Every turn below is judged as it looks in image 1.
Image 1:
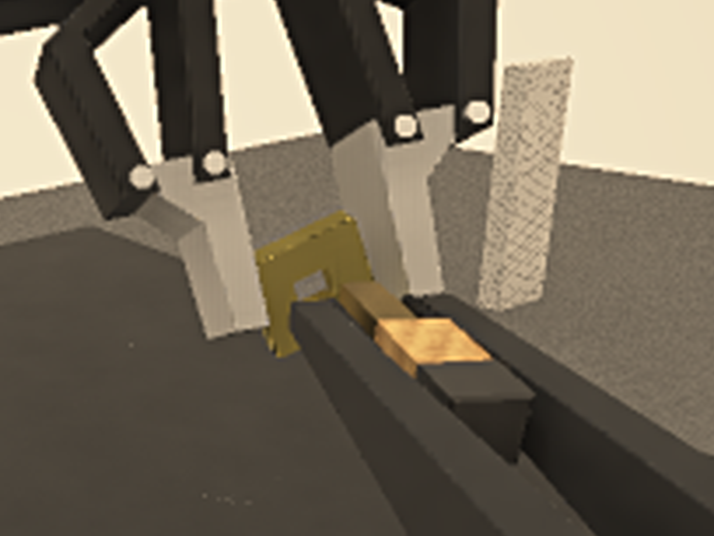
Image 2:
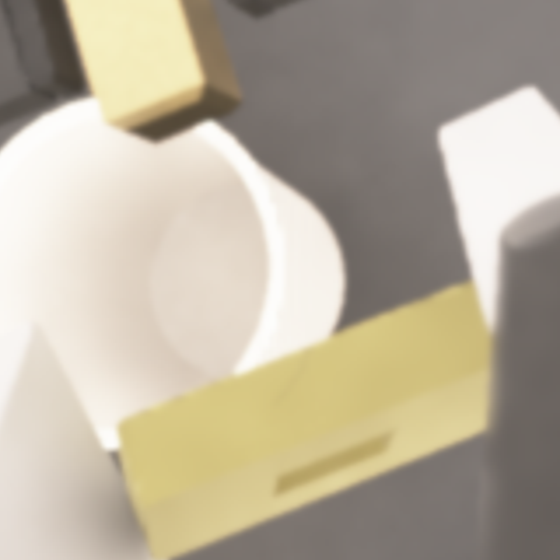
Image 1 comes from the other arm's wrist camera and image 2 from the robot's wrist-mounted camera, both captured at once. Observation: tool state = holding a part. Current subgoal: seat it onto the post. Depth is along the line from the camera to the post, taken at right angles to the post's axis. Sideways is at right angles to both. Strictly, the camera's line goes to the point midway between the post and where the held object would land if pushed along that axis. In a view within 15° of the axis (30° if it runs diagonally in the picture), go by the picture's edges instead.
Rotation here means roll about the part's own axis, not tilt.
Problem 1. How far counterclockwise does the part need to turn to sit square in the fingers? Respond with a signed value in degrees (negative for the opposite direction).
-17
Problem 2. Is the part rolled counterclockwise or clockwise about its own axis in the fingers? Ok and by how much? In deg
Counterclockwise, 17°
